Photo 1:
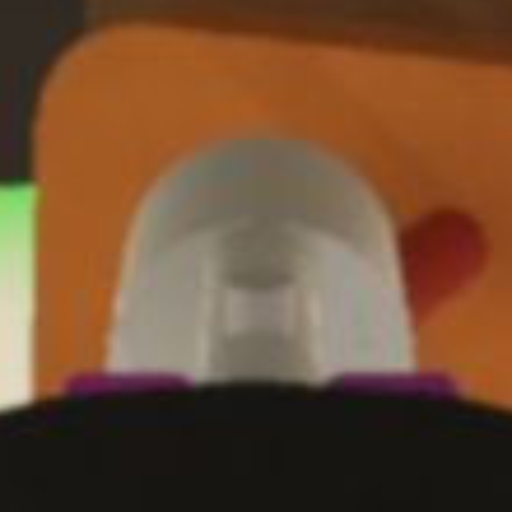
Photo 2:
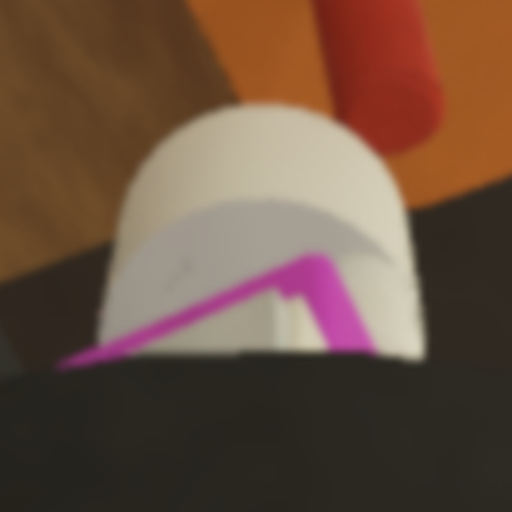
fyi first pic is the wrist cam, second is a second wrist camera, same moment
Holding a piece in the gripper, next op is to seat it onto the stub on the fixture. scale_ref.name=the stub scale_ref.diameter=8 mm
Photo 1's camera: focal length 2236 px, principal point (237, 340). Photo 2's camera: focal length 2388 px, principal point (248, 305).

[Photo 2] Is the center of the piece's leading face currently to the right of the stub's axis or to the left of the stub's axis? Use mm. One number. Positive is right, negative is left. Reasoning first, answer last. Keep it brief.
Leading end at (263, 241), stub at (391, 119)
Gap along the axis ≈ 7.9 mm
Pushed straight on, it lands at (252, 171)
Its miss has a component of 146.6 px left
Scale that way ≈ 14.0 px/mm
Offset = 146.6 / 14.0 = 10.5 mm
So: -10.5

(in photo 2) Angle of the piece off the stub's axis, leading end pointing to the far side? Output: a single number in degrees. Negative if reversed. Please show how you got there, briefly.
If it were straight, the piece would be seen about 40° from end-on
It's seen about 19° from end-on
Its back end leans 40 - 19 = 21° to the near side, so its leading end points to the far side
So: 21

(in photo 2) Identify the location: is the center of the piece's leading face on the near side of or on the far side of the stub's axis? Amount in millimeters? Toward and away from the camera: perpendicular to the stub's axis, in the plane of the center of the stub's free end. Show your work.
Photo 2: leading end at (263, 241), stub at (391, 119)
Photo 1: leading end at (260, 264), stub at (289, 371)
Let g be the gap along the axis, d the offset away from photo 2's camera, and s the offset to the right in photo 2
s ≈ -10.5 mm
In photo 2 it looks 6.2 mm out along the axis: 0.61 g + 0.79 d + 0.04 s = 6.2
In photo 1 it looks -7.6 mm across the axis (down is positive): -0.84 d + 0.54 s = -7.6
Solving: g = 7.9 mm, d = 2.3 mm
So: 2.3 mm to the far side
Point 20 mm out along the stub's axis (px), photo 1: (188, 450)
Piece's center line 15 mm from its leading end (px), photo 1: (260, 334)
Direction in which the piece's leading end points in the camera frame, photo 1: [0.01, -0.35, 0.94]
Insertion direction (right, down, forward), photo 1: [0.38, -0.26, 0.89]
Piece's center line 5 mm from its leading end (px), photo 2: (262, 264)
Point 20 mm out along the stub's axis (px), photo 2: (434, 303)
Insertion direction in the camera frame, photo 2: [-0.09, -0.66, 0.75]
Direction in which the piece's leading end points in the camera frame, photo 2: [0.01, -0.35, 0.94]
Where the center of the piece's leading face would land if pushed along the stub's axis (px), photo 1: (298, 240)

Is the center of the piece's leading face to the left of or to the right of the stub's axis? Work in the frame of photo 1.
Right
